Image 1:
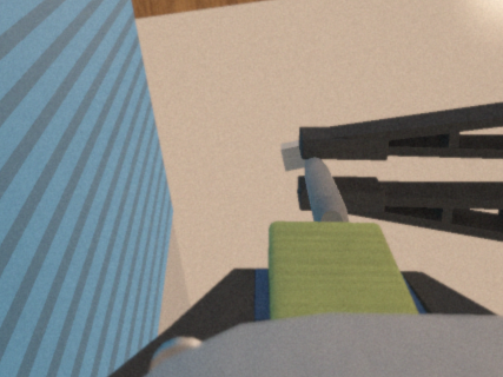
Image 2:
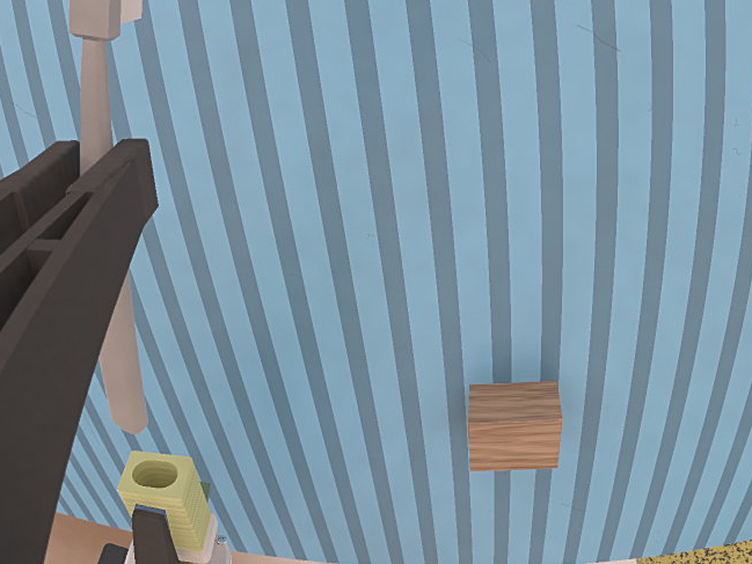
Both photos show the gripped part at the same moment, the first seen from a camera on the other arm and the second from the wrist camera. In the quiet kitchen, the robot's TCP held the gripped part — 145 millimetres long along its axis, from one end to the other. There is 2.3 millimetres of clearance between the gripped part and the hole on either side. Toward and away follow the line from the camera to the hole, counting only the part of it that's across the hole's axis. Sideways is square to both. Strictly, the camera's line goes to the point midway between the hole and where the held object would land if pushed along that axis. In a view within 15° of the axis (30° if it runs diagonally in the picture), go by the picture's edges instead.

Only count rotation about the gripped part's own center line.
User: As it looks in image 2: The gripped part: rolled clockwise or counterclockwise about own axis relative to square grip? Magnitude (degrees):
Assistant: 14 deg clockwise
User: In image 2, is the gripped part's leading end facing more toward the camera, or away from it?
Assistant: away
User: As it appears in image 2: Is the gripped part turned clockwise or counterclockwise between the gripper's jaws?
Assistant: clockwise
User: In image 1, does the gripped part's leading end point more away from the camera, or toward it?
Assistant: toward
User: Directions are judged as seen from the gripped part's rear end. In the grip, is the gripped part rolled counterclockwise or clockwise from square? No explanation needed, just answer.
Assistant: clockwise
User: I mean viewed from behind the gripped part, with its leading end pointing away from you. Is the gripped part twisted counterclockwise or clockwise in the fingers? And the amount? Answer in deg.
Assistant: 14 deg clockwise
